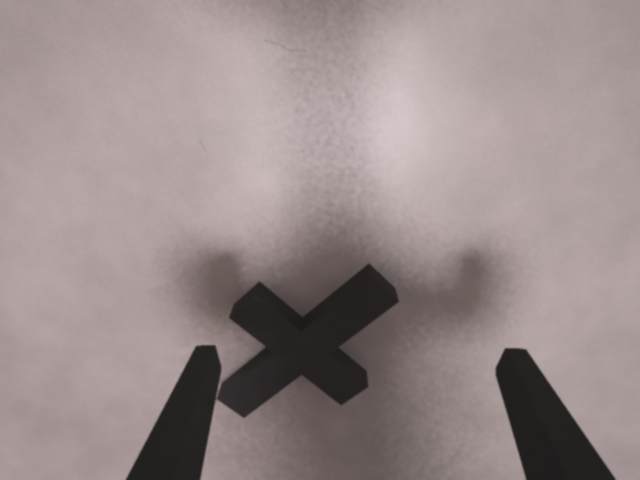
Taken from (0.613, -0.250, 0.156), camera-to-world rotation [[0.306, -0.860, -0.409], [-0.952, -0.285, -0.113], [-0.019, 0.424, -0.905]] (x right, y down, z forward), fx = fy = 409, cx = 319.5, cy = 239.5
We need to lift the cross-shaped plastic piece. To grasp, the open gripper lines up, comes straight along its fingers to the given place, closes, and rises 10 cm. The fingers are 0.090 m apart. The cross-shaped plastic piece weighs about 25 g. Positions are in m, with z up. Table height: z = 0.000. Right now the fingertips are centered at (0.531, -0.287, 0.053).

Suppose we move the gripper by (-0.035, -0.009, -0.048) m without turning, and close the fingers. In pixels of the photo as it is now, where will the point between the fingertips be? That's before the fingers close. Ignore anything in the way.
(342, 347)

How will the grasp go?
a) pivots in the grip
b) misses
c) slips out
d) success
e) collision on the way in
d

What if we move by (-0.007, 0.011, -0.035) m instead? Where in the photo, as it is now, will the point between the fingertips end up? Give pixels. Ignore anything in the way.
(319, 304)

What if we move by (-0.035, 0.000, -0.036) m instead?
(325, 360)

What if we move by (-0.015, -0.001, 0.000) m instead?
(346, 390)

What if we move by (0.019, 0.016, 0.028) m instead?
(327, 362)

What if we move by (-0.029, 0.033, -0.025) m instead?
(249, 347)

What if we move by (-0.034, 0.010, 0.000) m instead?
(299, 422)

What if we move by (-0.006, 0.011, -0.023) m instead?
(320, 319)
